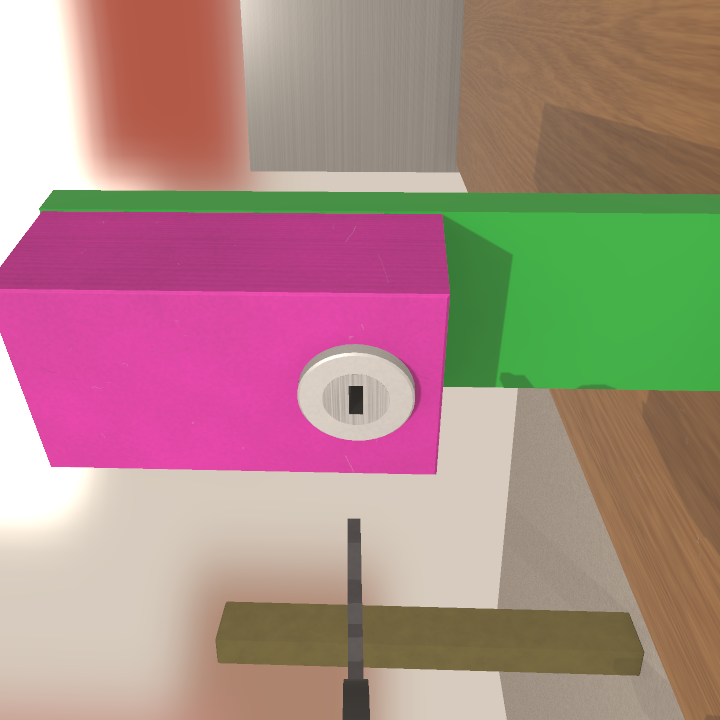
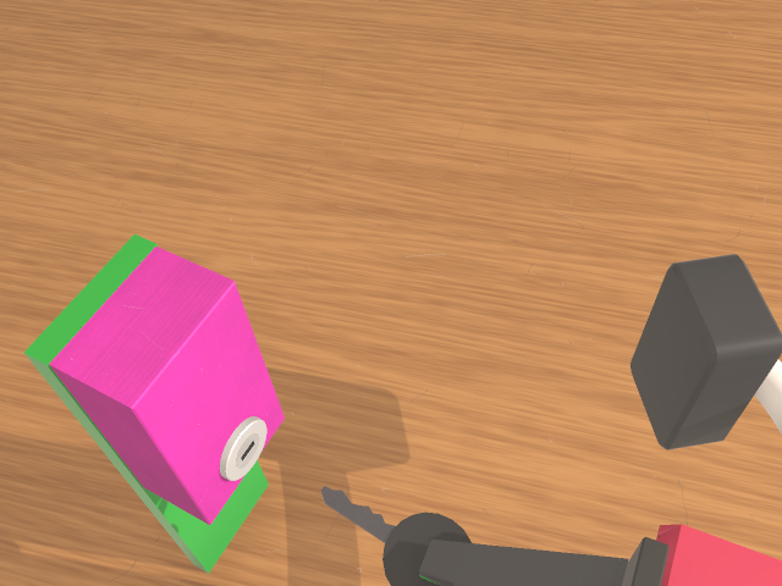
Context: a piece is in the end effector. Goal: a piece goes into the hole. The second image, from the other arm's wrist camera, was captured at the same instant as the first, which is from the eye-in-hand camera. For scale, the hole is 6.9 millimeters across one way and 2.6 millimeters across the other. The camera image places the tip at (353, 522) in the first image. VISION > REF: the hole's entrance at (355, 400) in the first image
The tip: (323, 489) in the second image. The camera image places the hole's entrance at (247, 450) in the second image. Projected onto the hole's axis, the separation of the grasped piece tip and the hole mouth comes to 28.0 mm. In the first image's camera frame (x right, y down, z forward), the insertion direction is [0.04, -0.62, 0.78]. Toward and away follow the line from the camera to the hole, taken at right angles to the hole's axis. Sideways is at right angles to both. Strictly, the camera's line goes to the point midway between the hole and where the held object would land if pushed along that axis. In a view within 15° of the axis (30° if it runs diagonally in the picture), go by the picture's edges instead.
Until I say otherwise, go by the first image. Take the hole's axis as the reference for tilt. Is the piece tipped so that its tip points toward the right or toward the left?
Its tip points toward the left.

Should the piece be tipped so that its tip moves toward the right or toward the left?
Its tip should move toward the right.

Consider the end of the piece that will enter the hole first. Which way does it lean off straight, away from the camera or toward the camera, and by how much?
Toward the camera, 4°

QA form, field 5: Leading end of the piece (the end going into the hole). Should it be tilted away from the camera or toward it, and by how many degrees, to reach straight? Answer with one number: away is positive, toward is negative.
4°

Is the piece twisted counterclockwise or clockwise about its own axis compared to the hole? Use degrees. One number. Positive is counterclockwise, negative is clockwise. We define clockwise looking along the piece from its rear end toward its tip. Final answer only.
-1

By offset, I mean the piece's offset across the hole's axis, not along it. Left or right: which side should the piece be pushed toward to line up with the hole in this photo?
left

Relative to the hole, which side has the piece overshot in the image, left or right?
Right
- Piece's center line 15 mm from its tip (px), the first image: (355, 614)
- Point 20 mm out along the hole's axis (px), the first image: (350, 484)
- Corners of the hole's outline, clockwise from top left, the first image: (348, 385), (362, 385), (363, 414), (349, 414)
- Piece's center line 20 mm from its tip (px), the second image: (376, 524)
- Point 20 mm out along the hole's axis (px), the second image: (299, 478)
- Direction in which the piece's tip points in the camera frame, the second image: [-0.83, -0.45, 0.34]
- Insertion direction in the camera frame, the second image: [-0.87, -0.36, 0.34]
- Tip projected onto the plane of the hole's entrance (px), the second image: (249, 450)
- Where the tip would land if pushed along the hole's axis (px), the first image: (360, 398)
